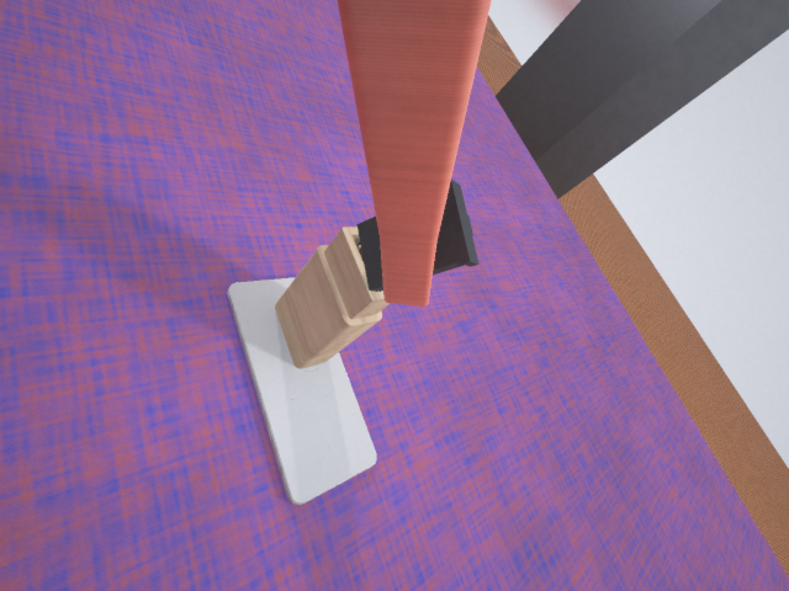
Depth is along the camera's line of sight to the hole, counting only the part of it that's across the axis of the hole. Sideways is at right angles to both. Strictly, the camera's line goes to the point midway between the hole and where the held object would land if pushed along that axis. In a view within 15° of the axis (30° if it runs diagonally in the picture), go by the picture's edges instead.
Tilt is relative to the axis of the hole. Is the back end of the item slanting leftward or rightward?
It slants rightward.
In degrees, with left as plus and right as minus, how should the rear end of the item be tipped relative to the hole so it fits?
+20.8°
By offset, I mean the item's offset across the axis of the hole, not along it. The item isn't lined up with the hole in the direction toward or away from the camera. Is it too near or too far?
Too near
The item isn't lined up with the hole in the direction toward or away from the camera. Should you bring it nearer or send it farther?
Farther
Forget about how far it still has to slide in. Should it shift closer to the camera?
No
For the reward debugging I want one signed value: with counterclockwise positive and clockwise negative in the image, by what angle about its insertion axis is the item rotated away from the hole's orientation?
-2.7°
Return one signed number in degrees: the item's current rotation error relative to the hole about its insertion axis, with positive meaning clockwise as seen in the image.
2.7
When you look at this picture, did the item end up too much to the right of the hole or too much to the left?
left
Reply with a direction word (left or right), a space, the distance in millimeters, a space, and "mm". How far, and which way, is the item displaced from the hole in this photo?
left 1.2 mm
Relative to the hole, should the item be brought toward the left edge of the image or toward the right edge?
It should be brought toward the right edge.
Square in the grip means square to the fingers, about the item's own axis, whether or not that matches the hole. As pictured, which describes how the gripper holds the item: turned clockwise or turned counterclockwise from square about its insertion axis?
It's held turned counterclockwise from square.
